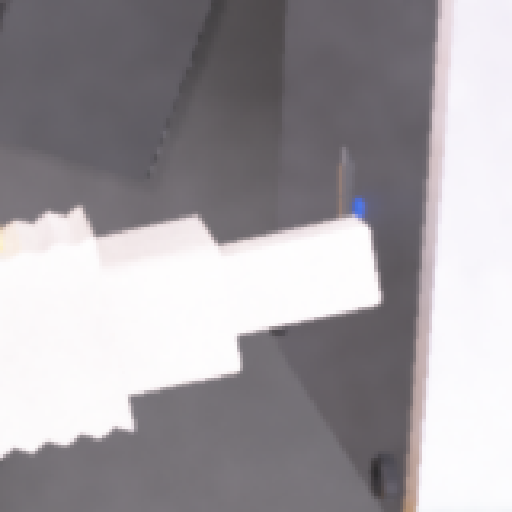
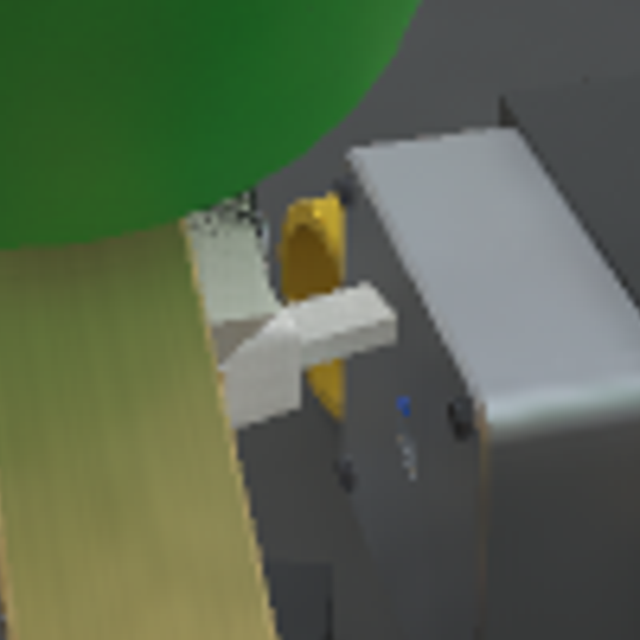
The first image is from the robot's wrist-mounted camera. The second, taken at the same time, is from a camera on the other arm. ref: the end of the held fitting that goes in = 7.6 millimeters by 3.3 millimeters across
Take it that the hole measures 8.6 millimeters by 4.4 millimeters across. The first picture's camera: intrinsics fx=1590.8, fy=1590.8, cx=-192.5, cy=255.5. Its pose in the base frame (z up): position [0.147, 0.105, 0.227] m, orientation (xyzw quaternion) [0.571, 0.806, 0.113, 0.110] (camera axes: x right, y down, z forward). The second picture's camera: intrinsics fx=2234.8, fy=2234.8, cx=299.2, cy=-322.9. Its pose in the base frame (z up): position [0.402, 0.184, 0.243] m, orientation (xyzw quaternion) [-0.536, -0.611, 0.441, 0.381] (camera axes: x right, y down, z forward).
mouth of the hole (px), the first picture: (346, 194)
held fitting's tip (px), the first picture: (369, 259)
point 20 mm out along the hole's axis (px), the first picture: (150, 201)
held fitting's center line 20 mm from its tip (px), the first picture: (152, 306)
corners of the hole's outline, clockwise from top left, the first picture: (342, 148), (354, 159), (350, 240), (338, 228)
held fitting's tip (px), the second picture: (382, 311)
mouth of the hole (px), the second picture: (405, 441)
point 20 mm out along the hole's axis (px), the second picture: (246, 468)
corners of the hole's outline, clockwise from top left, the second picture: (395, 404), (416, 448), (416, 479), (395, 434)
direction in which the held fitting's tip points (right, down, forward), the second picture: [0.90, -0.14, 0.40]
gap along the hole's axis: 3.2 mm
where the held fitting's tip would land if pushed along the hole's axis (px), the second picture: (408, 307)
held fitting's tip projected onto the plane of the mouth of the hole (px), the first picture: (404, 258)
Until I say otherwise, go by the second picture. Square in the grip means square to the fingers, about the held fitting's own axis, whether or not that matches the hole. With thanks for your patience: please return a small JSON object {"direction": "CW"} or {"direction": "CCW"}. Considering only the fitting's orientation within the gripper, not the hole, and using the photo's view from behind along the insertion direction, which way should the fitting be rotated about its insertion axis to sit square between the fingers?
{"direction": "CW"}
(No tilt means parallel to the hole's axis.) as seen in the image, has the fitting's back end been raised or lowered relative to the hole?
it's been lowered.
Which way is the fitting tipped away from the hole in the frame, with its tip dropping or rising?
rising
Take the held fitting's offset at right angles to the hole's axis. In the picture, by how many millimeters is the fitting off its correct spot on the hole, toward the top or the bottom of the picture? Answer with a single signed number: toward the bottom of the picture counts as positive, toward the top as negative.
-15.2 mm
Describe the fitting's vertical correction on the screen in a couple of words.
Move it down
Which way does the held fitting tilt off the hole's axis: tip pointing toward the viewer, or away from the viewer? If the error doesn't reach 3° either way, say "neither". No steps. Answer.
away
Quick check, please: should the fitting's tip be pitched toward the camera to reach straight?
Yes
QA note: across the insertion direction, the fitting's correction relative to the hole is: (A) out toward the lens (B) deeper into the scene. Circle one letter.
B
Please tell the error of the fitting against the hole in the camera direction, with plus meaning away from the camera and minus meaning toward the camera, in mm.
-12.2 mm
